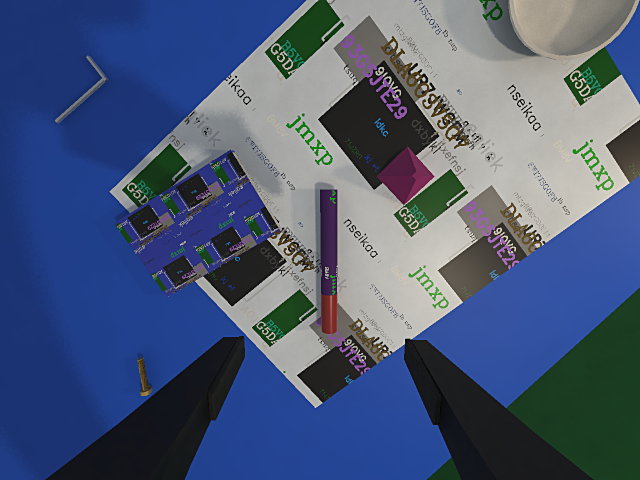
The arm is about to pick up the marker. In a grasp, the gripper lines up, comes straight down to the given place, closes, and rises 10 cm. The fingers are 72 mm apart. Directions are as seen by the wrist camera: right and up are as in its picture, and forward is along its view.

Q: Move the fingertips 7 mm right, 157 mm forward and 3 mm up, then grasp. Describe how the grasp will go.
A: It's held firmly, and lifts cleanly.

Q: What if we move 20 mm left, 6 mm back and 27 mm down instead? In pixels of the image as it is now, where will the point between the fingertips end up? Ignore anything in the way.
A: [278, 416]

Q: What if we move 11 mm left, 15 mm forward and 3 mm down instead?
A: [301, 342]

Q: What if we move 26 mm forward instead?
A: [323, 329]

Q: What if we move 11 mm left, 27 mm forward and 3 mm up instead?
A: [302, 324]
